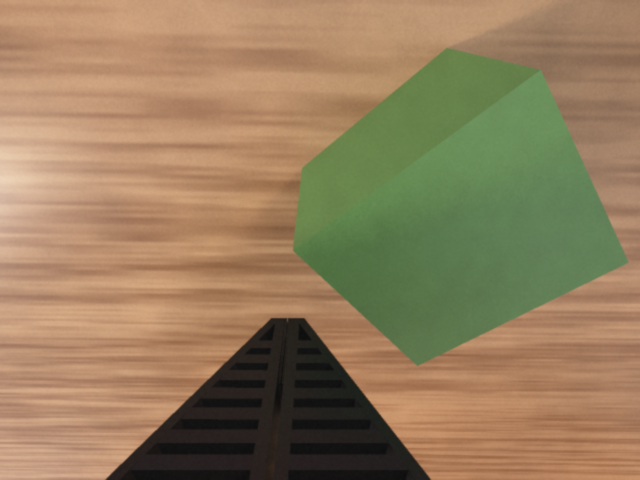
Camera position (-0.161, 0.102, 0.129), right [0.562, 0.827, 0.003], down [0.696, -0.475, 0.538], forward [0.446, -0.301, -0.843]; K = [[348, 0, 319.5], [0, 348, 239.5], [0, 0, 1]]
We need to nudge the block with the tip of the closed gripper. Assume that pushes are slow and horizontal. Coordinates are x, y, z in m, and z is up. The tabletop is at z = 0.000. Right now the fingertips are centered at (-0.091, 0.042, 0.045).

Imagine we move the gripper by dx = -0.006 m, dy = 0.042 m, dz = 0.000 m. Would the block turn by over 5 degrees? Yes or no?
No

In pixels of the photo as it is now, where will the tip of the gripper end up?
(389, 267)

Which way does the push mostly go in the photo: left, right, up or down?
right

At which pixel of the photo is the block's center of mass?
(432, 205)

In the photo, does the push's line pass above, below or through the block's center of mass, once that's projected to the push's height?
Through it

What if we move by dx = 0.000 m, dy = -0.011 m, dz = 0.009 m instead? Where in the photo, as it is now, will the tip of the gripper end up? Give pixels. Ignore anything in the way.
(261, 366)
